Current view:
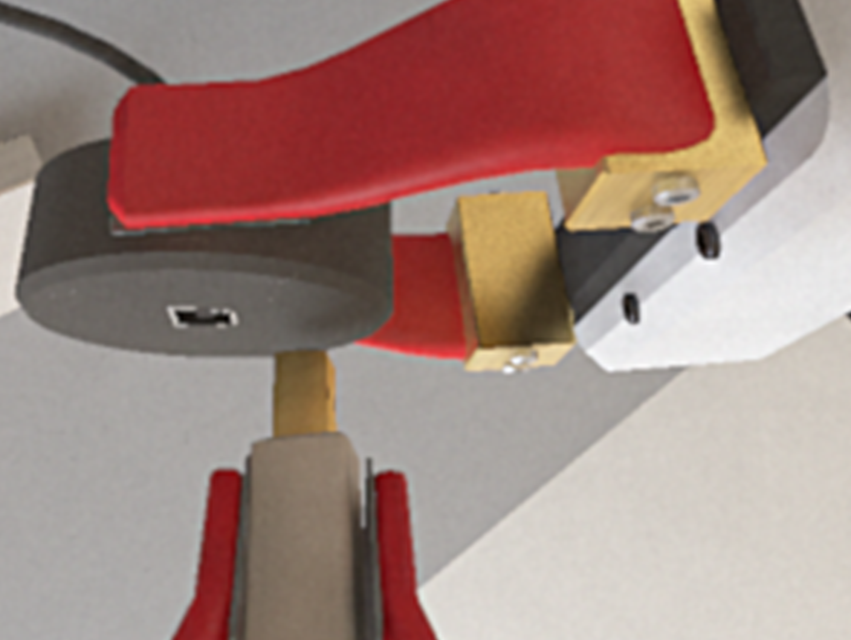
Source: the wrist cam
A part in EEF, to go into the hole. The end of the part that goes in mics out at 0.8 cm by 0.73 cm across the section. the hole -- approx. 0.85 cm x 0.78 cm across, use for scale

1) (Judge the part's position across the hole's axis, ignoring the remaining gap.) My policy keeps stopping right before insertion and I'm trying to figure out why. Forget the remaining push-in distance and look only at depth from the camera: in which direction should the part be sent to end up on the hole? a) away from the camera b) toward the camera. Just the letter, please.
b

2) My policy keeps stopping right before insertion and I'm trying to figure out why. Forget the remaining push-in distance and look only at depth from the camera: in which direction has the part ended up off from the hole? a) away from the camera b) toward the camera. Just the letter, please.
a

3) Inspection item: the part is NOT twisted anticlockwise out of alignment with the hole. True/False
False

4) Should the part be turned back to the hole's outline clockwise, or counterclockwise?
clockwise

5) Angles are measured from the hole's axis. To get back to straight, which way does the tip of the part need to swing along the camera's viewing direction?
Toward the camera

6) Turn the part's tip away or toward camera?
toward

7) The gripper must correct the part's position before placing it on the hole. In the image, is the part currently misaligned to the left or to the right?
To the right

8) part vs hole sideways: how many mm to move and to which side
14.4 mm, left
